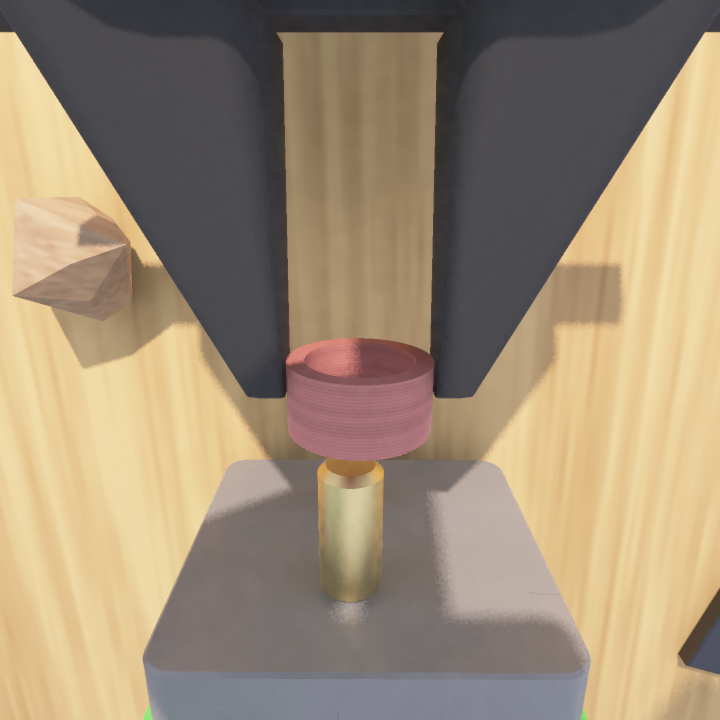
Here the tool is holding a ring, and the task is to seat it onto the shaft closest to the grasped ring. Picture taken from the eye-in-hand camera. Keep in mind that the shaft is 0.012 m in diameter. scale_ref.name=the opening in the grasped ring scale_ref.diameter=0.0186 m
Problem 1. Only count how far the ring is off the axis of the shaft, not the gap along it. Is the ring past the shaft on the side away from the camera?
No
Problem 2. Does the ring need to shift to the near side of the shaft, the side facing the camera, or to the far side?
far
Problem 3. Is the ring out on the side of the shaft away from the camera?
No
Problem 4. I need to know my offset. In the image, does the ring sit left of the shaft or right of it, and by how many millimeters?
Right of it, 1.5 mm
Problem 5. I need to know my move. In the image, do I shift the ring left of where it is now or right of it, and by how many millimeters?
Left of it, 1.5 mm
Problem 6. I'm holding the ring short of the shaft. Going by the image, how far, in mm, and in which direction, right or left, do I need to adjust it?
1.5 mm, left
